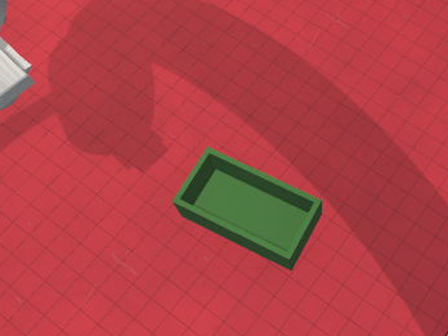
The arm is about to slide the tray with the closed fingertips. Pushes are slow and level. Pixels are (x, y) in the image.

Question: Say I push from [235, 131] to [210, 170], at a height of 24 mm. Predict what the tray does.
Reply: It slides, and turns counterclockwise by about 20° (seen from above).
